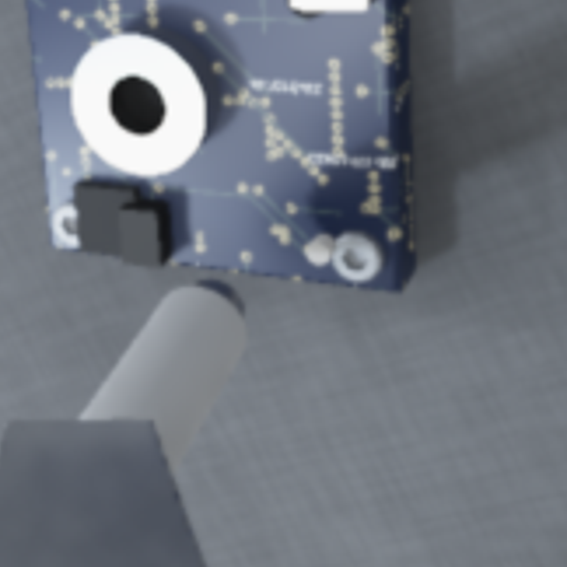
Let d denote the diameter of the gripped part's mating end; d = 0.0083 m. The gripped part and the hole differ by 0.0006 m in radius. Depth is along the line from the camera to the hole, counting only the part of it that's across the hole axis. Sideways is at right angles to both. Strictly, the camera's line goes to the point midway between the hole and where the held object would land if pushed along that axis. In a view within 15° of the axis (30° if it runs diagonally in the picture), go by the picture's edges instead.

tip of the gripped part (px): (216, 304)
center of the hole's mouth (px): (136, 105)
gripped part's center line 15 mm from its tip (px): (174, 370)
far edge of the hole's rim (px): (116, 125)
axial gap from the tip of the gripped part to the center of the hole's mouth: 11.1 mm
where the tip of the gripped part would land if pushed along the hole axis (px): (246, 271)
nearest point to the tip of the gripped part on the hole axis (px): (101, 130)
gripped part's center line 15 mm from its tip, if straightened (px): (170, 356)
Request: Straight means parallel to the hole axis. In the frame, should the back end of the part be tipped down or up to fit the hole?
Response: up
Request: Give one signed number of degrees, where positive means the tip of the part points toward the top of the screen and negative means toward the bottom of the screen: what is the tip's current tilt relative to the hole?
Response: 6.2
